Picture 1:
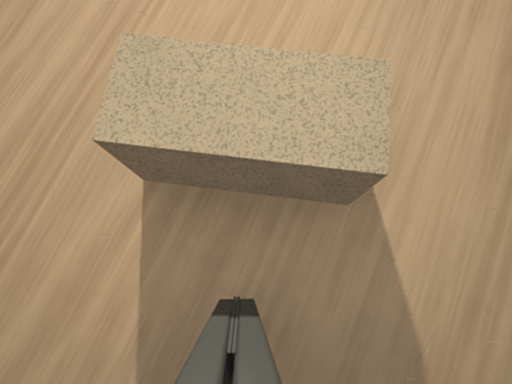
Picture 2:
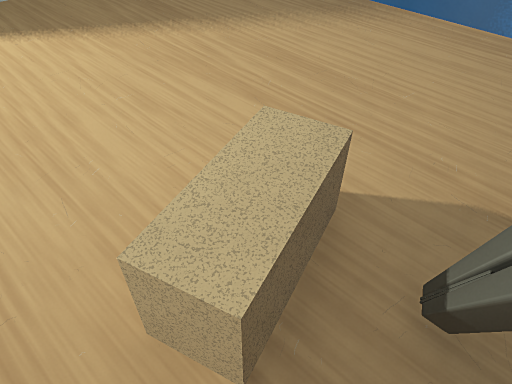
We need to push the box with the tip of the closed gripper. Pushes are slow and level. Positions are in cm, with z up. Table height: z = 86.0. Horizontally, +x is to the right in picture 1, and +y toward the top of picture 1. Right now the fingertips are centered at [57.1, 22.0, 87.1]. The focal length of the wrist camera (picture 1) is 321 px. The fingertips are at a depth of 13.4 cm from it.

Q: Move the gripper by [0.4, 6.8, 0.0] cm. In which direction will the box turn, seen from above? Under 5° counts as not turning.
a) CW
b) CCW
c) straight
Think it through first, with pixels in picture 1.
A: The push goes from [237, 311] to [248, 157].
In picture 1, it goes mostly up.
The center of mass is at [248, 129]. Projected to the push's height, it's at [249, 141].
The push's line passes through the center of mass.
Pushing up, through the center of mass, slides it with almost no turn.
Answer: c

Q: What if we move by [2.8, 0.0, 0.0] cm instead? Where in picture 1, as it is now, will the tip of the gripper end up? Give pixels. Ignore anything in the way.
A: [305, 311]
